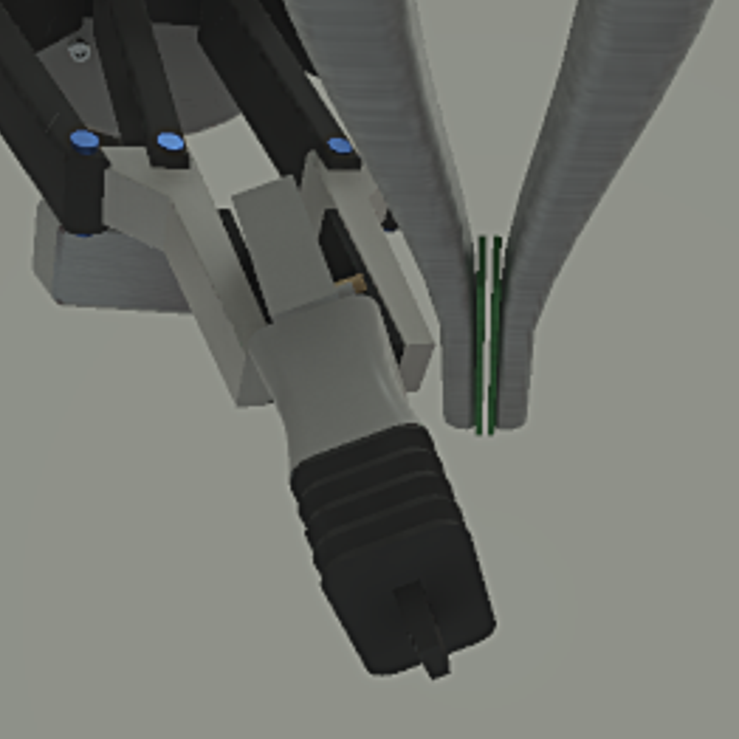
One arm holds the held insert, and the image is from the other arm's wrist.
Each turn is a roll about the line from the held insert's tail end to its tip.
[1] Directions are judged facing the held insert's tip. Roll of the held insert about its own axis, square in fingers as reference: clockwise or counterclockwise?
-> Counterclockwise
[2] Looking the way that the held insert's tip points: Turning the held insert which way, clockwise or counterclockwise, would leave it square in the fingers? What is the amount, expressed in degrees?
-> 27 degrees counterclockwise
